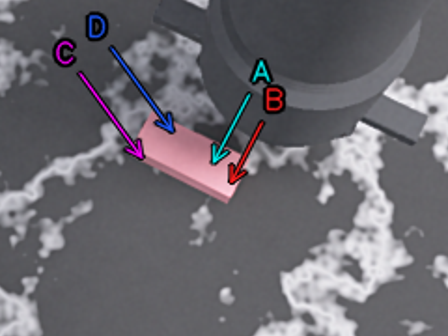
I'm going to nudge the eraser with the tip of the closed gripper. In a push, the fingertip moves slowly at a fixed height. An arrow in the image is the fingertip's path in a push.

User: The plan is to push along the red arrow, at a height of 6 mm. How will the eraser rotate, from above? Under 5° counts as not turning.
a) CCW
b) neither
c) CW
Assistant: c
